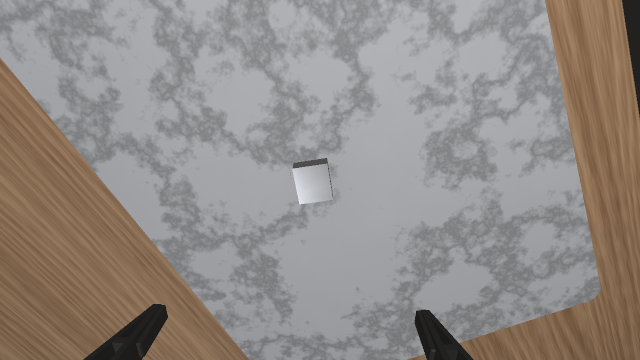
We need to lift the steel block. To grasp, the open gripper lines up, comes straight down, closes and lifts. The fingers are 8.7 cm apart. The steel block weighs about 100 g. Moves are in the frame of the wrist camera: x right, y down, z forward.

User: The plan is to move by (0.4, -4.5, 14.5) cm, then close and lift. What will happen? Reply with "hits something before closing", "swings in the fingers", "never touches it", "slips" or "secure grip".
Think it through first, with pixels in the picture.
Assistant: Open fingertips: (259, 181) and (364, 183)
Their height above the table: 0.9 cm
Way in: clear.
The fingers overlap it by 0.5 cm from their tips.
Width at the pads: 2.9 cm
Once gripped, the pads press on it about 10° from head-on.
Weight: about 100 g
Center of mass: (313, 181), 0.0 cm horizontally from the middle of where it's gripped
The pads can hold that.
Answer: secure grip

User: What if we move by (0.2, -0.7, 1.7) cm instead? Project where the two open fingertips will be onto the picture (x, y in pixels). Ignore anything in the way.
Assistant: (193, 276) and (407, 280)

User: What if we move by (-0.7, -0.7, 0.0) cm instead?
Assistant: (148, 289) and (396, 294)

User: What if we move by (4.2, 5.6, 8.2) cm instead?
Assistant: (301, 342) and (440, 345)
